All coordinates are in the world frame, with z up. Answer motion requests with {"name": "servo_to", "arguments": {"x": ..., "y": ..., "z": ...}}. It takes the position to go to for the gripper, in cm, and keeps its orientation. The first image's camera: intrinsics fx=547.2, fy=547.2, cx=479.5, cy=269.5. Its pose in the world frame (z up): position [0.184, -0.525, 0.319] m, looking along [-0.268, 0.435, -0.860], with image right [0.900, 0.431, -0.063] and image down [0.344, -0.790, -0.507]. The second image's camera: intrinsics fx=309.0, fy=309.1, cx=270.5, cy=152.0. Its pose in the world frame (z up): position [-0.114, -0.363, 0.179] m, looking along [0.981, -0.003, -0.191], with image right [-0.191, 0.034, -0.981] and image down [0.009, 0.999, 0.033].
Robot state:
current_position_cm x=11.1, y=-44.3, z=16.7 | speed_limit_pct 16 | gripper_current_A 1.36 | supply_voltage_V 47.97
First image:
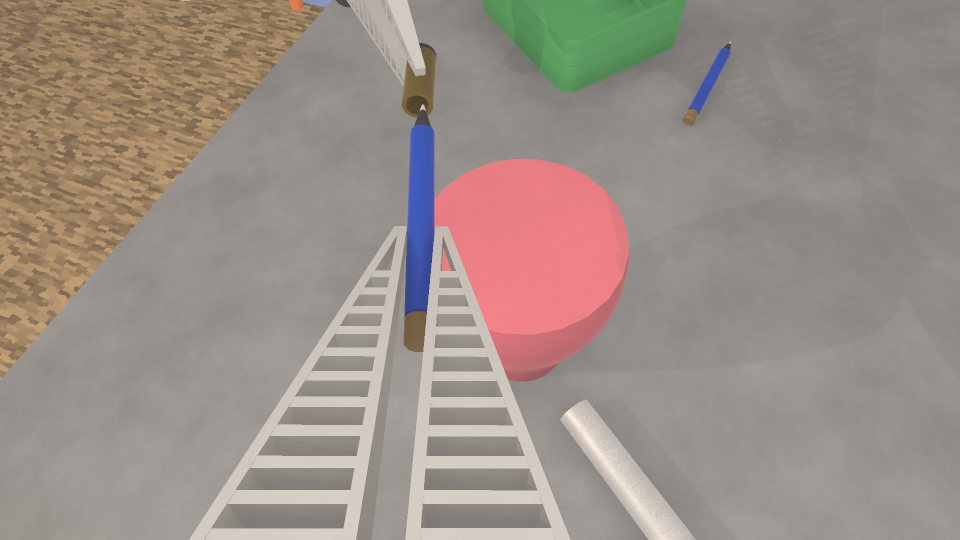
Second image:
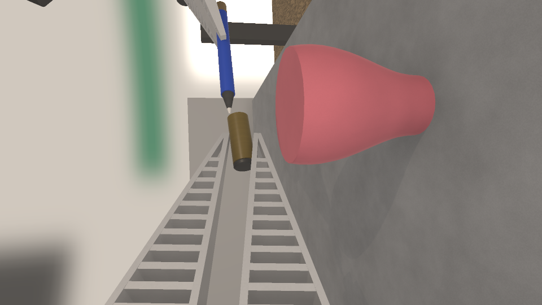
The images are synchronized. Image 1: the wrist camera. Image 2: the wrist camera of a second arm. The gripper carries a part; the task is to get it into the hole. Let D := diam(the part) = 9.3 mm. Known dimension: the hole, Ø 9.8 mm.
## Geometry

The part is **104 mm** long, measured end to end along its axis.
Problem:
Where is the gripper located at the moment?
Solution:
x=11.1, y=-44.3, z=16.7
